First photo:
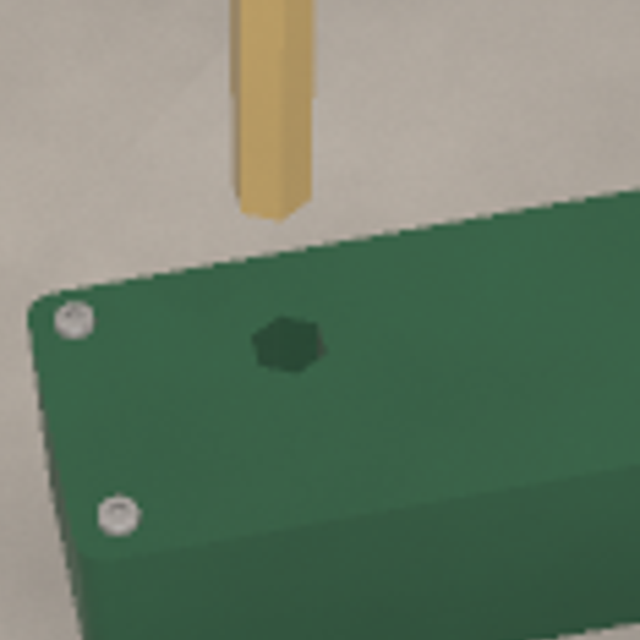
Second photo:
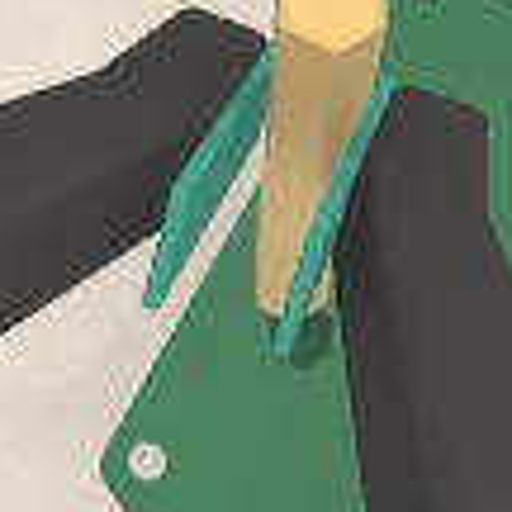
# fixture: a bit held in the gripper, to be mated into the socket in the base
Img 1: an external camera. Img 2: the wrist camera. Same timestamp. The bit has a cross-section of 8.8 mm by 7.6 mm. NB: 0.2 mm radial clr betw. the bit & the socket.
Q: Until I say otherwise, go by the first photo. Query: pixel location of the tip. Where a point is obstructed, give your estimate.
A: (271, 194)
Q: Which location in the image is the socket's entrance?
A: (288, 344)
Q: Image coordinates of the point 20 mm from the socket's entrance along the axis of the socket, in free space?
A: (287, 224)
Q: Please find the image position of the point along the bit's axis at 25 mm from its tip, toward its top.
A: (272, 28)
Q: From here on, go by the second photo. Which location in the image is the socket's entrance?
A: (300, 335)
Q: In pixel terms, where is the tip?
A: (290, 287)
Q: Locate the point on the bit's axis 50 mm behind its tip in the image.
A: (312, 125)
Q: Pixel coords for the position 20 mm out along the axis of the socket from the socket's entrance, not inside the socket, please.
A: (298, 288)
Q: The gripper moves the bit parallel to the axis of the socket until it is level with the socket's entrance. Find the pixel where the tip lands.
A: (294, 346)
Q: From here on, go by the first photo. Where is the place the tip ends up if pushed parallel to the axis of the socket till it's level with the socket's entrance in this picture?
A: (274, 347)
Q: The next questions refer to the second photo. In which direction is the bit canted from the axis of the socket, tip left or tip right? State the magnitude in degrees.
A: Left, 3°
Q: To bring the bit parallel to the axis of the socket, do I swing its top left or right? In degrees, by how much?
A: Left, 3°
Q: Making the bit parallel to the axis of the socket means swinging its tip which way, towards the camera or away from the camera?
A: Towards
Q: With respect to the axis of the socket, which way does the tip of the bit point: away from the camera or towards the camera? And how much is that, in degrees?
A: Away, 2°
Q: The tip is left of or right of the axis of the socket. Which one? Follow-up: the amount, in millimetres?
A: Left, 0.9 mm
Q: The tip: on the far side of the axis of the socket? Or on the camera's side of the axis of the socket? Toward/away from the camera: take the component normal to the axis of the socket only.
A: Camera's side
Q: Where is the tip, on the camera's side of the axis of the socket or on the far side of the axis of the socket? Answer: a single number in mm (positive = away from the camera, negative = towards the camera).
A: -1.4
